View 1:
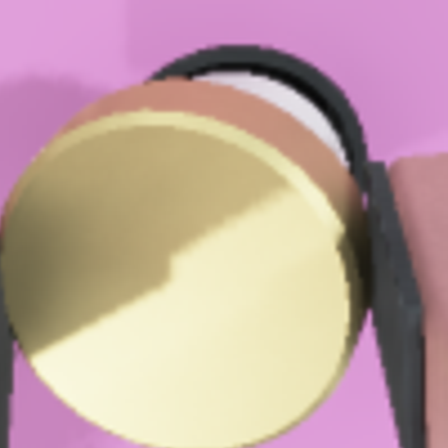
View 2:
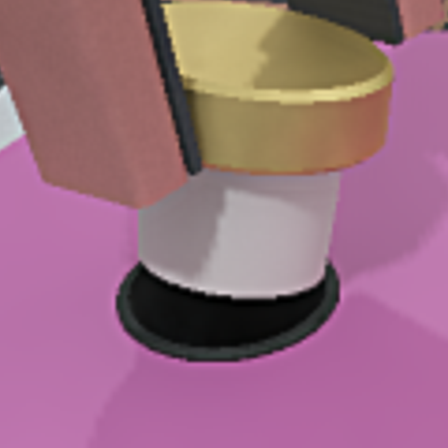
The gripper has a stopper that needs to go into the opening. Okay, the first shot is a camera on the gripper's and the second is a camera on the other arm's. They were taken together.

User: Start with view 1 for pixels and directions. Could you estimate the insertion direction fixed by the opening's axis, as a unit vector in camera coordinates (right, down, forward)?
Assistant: [0.02, -0.37, 0.93]
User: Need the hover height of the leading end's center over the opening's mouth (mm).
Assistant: 5 mm
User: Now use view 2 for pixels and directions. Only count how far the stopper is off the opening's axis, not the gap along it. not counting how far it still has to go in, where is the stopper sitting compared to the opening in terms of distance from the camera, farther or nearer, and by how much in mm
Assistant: nearer, 1 mm
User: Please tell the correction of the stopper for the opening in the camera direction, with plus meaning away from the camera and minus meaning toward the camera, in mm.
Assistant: +1 mm
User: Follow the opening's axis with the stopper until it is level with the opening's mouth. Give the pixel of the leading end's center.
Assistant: (236, 293)
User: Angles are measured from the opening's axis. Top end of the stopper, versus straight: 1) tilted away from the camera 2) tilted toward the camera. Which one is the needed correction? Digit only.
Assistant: 2
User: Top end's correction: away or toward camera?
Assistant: toward
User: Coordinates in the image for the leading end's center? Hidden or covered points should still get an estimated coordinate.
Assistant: (231, 260)
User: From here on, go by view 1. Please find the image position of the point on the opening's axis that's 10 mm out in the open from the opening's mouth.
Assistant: (242, 209)
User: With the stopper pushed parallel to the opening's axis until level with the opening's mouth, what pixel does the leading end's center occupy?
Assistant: (235, 160)
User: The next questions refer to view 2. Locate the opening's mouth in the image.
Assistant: (227, 289)
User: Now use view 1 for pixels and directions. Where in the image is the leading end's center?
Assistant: (238, 177)
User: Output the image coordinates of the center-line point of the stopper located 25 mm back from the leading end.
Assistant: (178, 279)
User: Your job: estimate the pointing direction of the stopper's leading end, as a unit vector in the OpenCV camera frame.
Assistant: [0.30, -0.38, 0.88]
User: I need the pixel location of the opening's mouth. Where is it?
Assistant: (236, 173)
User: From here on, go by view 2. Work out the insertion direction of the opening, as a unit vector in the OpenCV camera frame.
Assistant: [0.01, 0.73, 0.68]
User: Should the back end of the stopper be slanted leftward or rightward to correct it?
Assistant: It should be slanted leftward.
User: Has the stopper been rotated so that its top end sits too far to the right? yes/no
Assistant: yes
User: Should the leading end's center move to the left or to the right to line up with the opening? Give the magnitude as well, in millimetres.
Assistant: Left, 1 mm
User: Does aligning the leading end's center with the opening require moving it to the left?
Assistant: Yes
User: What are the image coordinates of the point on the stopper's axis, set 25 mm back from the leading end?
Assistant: (248, 68)
